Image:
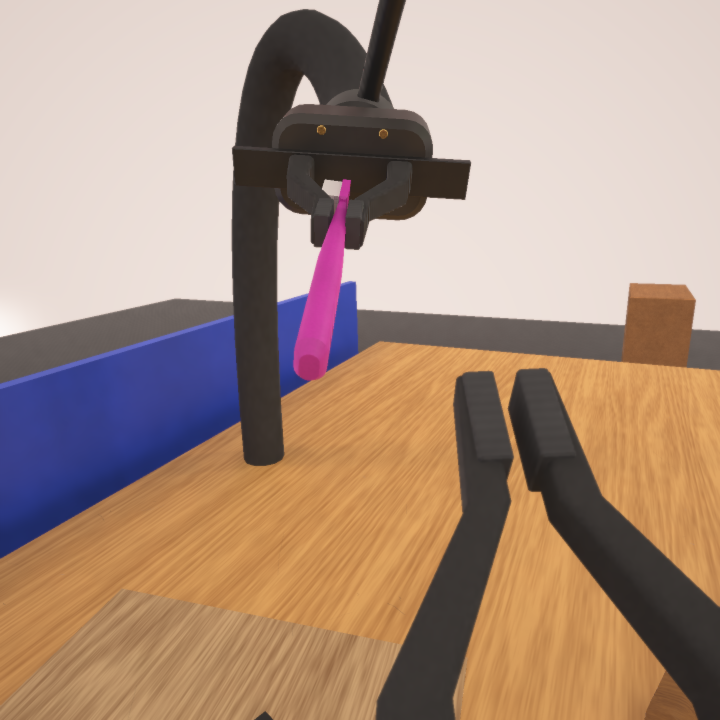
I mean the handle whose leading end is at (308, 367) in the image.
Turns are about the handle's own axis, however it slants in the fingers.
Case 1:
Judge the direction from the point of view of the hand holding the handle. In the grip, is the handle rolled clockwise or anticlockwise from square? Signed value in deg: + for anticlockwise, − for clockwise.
4
